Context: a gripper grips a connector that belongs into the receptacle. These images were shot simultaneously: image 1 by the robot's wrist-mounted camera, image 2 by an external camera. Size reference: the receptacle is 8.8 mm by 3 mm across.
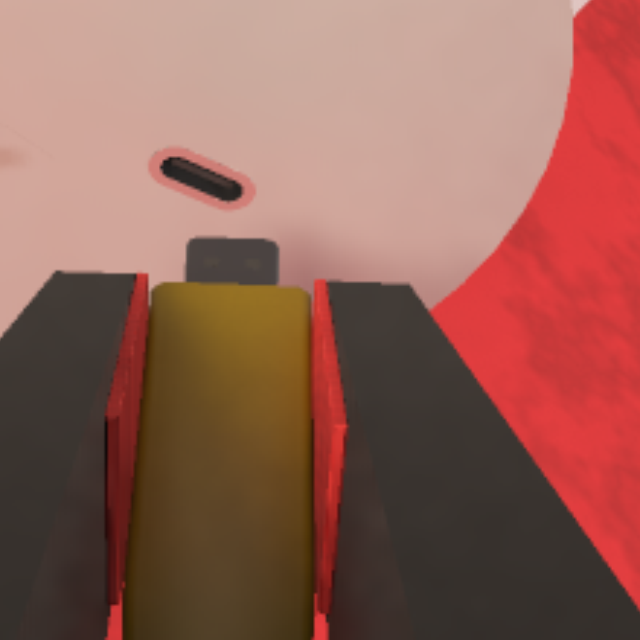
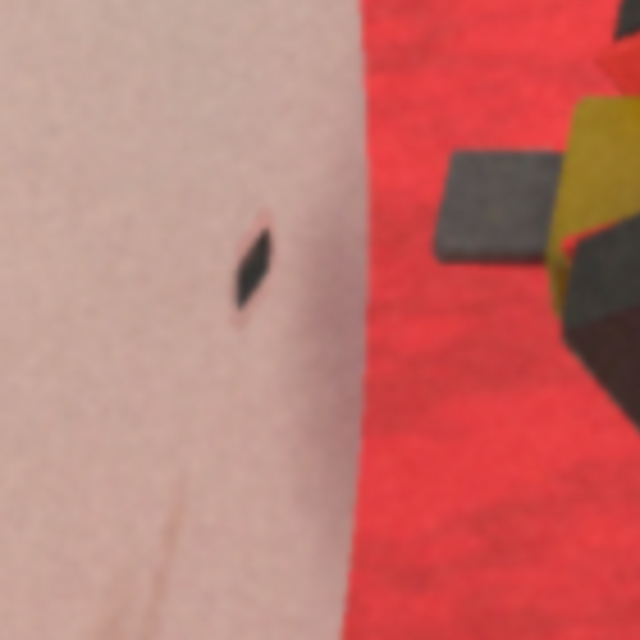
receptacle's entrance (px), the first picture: (202, 179)
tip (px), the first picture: (232, 245)
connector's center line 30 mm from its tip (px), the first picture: (221, 533)
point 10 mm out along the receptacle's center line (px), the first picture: (197, 254)
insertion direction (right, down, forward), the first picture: [0.05, -0.79, 0.62]
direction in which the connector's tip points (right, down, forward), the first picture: [0.05, -0.79, 0.62]
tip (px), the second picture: (443, 205)
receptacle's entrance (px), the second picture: (252, 268)
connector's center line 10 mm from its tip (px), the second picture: (617, 210)
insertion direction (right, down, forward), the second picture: [-0.97, -0.04, 0.22]
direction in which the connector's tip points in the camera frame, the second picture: [-0.97, -0.04, 0.22]
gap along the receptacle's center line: 11.0 mm
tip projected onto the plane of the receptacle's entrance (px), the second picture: (256, 200)
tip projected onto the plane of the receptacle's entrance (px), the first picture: (236, 162)
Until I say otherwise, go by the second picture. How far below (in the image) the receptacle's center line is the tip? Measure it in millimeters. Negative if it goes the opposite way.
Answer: -3.9
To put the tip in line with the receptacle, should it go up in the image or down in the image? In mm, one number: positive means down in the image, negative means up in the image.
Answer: 3.9
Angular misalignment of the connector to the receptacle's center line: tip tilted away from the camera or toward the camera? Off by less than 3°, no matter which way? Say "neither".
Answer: neither
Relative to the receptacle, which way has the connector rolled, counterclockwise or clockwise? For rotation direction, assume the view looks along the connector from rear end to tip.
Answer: counterclockwise
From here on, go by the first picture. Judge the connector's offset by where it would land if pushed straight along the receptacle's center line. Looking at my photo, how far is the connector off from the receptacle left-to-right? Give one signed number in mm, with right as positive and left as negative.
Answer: +3.2 mm
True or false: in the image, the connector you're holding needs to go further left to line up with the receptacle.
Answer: True
